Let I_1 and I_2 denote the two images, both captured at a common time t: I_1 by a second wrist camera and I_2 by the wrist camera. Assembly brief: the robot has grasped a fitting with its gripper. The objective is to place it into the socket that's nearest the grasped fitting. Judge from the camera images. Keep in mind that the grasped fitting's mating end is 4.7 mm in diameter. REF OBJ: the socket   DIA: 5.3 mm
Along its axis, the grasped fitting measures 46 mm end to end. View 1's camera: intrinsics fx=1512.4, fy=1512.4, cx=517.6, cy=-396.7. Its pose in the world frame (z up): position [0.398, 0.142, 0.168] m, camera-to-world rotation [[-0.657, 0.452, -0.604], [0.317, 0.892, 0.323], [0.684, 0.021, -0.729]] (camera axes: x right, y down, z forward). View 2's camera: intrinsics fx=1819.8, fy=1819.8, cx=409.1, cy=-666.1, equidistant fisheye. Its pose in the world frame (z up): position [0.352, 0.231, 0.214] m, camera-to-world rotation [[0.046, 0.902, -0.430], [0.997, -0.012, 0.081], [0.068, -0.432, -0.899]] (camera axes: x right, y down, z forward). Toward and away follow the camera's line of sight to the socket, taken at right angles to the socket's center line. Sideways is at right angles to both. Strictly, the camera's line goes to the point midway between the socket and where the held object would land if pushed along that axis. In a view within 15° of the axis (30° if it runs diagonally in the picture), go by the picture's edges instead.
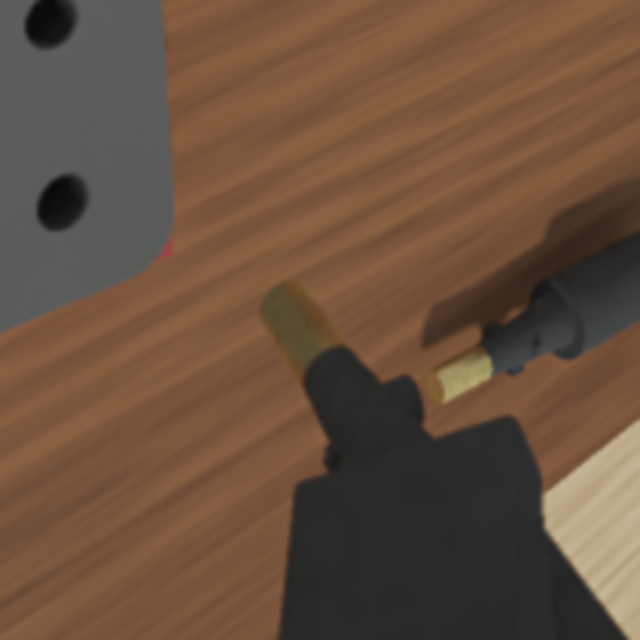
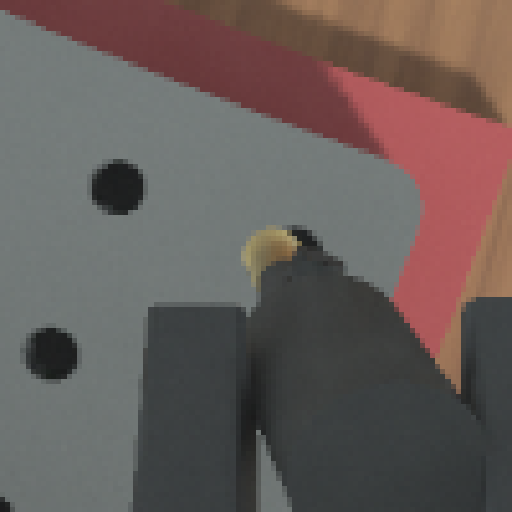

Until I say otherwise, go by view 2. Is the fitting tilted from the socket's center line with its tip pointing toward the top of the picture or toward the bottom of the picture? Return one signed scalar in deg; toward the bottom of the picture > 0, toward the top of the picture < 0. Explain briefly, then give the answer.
Tip at [271, 254]
30 mm back along its center line: [339, 381]
If it were straight, that would be at [268, 280]
The difference has a component of 102.3 px toward the bottom of the picture
At about 14.67 px/mm, that's 102.3 / 14.67 = 7.0 mm
Its rear end leans asin(7.0 / 30) = 13° that way, so its tip points toward the top of the picture
So: -13

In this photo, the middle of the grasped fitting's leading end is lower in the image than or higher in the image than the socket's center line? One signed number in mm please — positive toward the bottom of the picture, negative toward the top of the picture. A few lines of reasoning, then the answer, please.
Tip at [271, 254], socket at [294, 254]
Gap along the axis ≈ 37.6 mm
Pushed straight in, it lands at [273, 233]
Its miss has a component of 20.8 px toward the top of the picture
Scale that way ≈ 9.56 px/mm
Offset = 20.8 / 9.56 = 2.2 mm
So: -2.2

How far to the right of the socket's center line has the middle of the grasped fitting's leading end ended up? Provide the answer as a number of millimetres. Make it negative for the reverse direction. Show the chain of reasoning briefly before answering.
Tip at [271, 254], socket at [294, 254]
Gap along the axis ≈ 37.6 mm
Pushed straight in, it lands at [273, 233]
Its miss has a component of 20.7 px to the left
Scale that way ≈ 9.98 px/mm
Offset = 20.7 / 9.98 = 2.1 mm
So: -2.1

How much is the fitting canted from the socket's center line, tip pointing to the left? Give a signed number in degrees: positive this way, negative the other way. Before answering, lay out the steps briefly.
Tip at [271, 254]
30 mm back along its center line: [339, 381]
If it were straight, that would be at [268, 280]
The difference has a component of 71.3 px to the right
At about 15.51 px/mm, that's 71.3 / 15.51 = 4.6 mm
Its rear end leans asin(4.6 / 30) = 9° that way, so its tip points to the left
So: +9

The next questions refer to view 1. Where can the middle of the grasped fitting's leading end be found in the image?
[283, 303]

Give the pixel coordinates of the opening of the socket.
[63, 202]

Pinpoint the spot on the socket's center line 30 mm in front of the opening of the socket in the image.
[222, 307]

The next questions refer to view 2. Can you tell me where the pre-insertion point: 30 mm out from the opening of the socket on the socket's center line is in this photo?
[296, 274]

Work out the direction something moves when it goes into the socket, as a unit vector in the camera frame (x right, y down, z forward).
[-0.07, 0.43, 0.90]

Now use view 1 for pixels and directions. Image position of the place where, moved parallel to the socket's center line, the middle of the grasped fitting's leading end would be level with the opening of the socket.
[74, 172]
